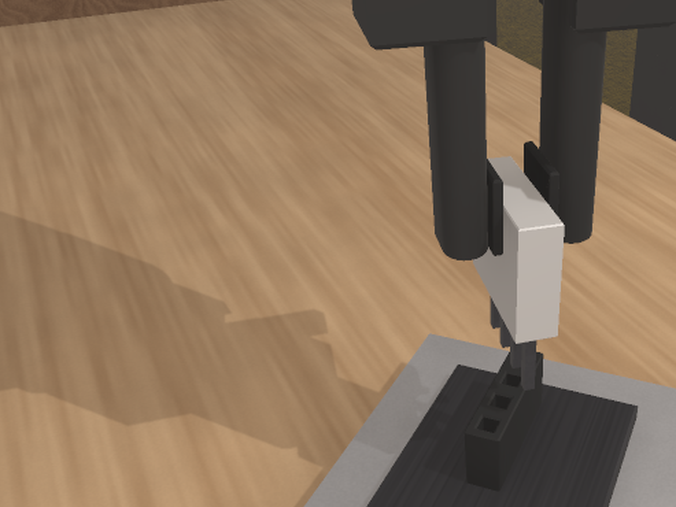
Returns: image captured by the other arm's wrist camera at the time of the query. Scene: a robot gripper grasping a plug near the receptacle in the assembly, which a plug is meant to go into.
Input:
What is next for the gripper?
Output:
Roll the plug 37 degrees clockwise, as seen from its top. Move the plug 1.1 mm left and 2.4 mm toward the camera. Then push it straight in.

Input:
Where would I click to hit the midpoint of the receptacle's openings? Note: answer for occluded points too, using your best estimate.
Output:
[506, 389]

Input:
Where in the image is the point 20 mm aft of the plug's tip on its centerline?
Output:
[512, 280]

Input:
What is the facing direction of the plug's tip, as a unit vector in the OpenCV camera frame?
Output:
[-0.03, 0.83, 0.56]

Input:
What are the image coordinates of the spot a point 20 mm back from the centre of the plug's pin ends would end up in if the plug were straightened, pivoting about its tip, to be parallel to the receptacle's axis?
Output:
[511, 281]

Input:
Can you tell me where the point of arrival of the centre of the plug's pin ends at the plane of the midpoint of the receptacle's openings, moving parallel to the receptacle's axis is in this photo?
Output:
[510, 382]

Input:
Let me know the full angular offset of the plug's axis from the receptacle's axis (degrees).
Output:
2
